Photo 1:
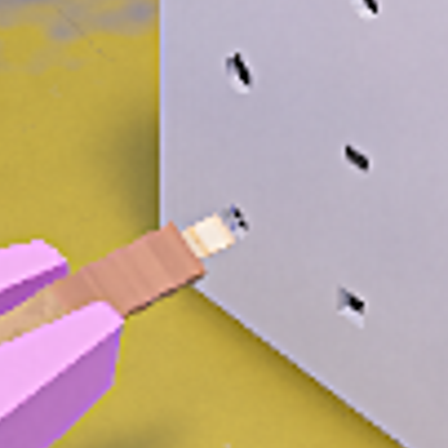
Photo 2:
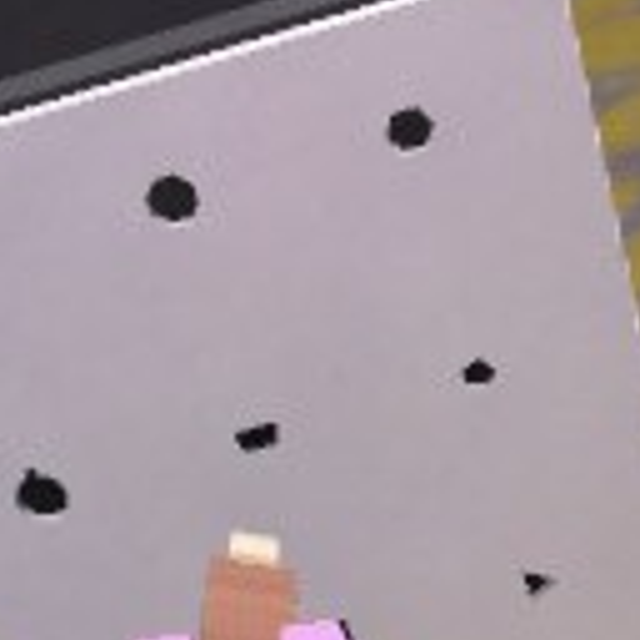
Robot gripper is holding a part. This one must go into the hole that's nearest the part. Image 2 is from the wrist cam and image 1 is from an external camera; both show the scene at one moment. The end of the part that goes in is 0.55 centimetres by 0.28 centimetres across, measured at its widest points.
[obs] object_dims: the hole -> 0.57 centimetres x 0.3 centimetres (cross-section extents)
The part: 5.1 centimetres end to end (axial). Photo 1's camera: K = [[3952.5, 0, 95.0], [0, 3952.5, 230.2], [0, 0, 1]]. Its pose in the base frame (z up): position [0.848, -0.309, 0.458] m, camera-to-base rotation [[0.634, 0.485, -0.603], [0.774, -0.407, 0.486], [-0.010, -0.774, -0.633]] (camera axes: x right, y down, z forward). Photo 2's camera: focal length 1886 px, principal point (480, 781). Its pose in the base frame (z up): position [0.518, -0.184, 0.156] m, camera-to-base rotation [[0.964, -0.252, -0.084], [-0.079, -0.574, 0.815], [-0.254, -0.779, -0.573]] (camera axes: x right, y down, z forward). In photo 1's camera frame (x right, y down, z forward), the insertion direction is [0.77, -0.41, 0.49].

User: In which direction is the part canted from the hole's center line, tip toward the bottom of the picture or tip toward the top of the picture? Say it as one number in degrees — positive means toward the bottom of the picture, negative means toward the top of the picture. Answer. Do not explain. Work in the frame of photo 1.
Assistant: 0.5
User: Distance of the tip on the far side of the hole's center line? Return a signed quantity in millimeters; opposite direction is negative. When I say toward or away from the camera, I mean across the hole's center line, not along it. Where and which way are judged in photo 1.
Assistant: 0.1
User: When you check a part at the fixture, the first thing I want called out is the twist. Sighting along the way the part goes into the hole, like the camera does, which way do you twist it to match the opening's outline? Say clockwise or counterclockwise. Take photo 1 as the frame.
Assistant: counterclockwise
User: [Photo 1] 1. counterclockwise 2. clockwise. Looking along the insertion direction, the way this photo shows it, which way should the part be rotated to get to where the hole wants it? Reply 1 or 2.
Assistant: 1
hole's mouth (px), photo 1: (356, 158)
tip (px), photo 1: (223, 231)
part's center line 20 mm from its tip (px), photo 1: (125, 282)
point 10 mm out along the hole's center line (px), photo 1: (311, 183)
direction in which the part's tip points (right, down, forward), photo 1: [0.78, -0.40, 0.48]
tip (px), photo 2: (253, 544)
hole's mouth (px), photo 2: (258, 438)
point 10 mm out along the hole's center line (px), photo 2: (256, 472)
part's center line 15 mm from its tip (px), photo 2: (249, 610)
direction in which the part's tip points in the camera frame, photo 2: [-0.07, -0.58, 0.81]
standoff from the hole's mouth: 28.8 mm
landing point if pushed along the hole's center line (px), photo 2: (258, 438)
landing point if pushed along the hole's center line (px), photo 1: (356, 159)
